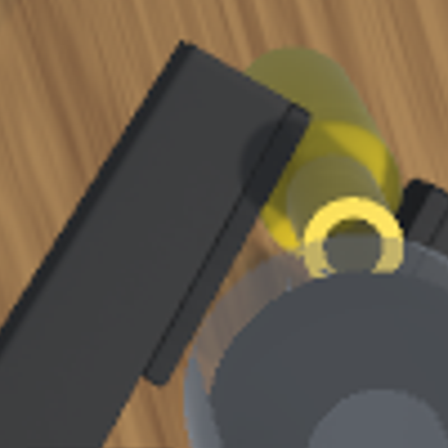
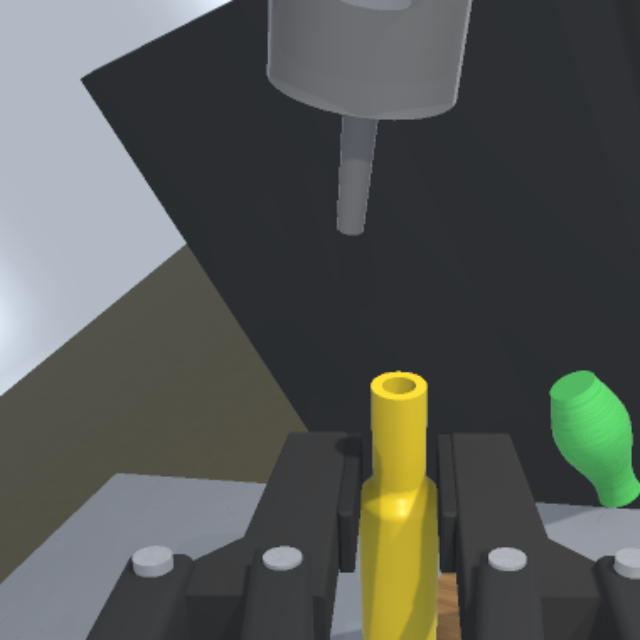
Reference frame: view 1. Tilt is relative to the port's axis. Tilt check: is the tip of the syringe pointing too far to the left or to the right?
left
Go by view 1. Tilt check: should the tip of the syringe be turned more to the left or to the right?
right
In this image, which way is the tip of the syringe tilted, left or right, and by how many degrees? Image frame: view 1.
Left, 3 degrees
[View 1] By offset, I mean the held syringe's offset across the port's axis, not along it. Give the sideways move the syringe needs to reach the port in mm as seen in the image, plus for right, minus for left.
+5.5 mm
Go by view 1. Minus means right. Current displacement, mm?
5.5 mm
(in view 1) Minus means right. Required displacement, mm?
-5.5 mm
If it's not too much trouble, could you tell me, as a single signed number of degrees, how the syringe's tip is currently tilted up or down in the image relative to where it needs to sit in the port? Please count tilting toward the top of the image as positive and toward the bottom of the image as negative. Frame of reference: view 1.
+8°
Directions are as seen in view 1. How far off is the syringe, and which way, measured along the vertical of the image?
3.2 mm toward the top
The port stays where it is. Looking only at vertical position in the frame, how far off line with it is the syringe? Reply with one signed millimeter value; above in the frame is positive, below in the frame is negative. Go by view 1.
+3.2 mm
